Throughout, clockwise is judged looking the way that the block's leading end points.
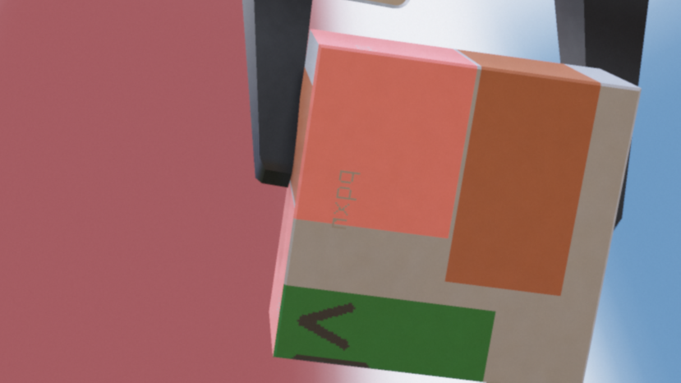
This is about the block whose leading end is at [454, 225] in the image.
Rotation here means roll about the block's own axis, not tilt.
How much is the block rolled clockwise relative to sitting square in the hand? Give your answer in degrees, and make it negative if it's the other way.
2.0
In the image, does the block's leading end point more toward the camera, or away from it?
Toward
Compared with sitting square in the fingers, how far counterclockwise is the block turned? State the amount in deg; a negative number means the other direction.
-2.0
